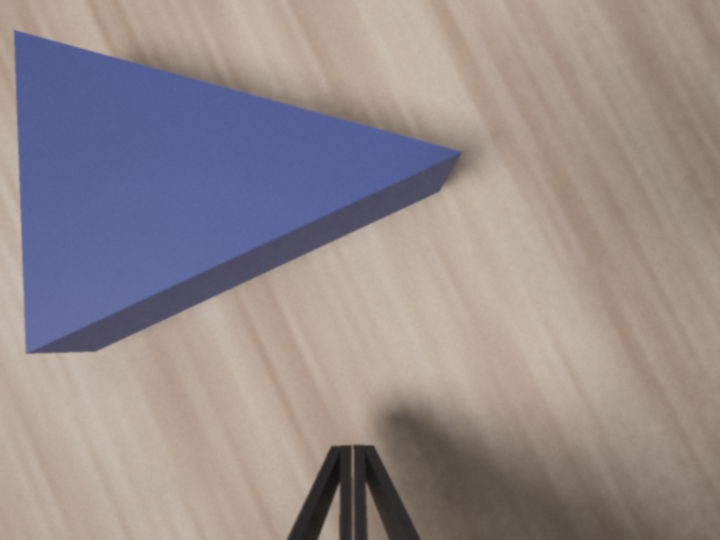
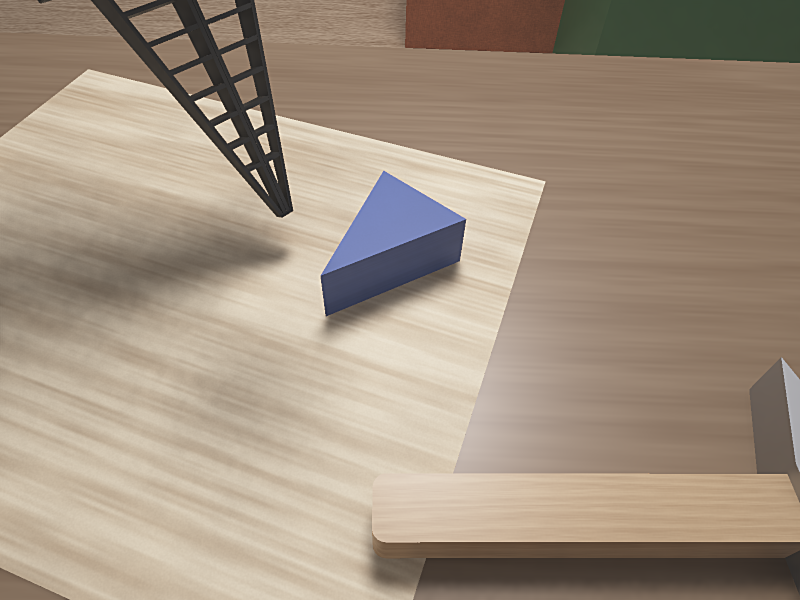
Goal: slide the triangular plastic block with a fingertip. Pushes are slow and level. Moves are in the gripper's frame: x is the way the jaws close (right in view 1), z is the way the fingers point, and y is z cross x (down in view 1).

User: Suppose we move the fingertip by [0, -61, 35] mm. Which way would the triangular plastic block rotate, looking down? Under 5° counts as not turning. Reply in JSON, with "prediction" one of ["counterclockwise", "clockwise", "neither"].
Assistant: {"prediction": "counterclockwise"}
